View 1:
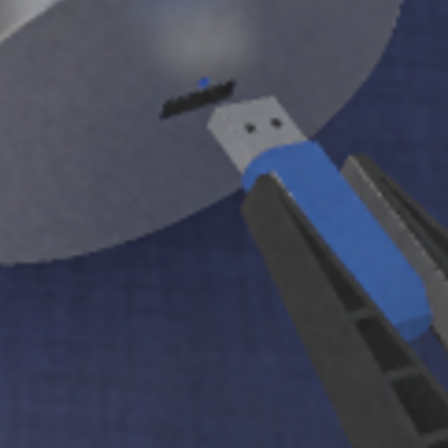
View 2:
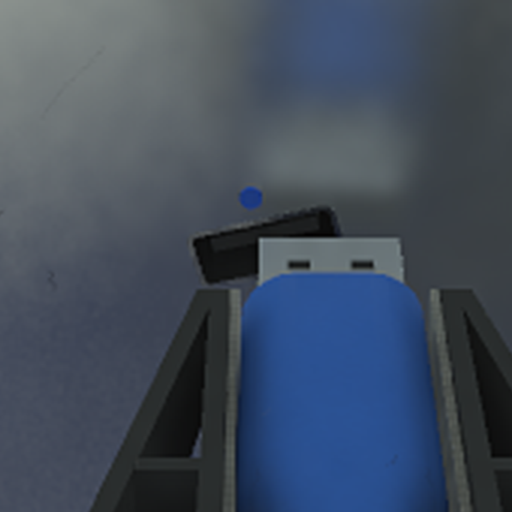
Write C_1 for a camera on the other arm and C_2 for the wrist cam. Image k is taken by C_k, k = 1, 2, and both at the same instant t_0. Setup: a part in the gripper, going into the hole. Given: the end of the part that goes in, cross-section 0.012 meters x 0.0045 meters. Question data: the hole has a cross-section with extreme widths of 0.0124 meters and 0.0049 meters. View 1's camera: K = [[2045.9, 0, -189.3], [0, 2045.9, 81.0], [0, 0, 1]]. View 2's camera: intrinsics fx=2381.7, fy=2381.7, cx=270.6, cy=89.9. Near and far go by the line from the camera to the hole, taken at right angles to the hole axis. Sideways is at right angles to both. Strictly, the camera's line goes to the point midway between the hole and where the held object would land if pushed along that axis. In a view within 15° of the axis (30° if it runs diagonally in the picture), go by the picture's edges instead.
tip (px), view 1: (240, 110)
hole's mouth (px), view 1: (197, 99)
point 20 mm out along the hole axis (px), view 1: (252, 196)
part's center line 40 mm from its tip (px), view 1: (376, 294)
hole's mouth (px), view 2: (266, 247)
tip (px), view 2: (328, 259)
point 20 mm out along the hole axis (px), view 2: (257, 376)
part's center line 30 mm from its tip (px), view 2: (338, 433)
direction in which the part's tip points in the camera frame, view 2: [0.00, -0.36, 0.93]
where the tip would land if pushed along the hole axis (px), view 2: (329, 234)
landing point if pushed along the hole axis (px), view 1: (228, 90)
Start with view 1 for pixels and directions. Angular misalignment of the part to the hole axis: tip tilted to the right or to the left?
left
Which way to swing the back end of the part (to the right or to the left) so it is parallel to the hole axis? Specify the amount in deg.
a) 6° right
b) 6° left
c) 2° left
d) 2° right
b
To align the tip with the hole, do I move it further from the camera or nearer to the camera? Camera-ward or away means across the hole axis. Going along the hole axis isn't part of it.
nearer
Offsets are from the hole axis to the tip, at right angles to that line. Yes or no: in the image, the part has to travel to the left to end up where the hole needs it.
Yes
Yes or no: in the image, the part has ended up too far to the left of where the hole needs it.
No
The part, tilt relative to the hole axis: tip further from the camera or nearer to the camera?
further
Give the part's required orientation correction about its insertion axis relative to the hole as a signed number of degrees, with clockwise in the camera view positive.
-15°
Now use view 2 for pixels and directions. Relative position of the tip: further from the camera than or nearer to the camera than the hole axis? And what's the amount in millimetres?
nearer, 1.7 mm
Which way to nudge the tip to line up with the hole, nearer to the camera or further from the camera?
further
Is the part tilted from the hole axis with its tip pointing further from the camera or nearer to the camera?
further
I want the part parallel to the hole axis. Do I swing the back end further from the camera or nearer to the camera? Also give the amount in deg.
further, 6°
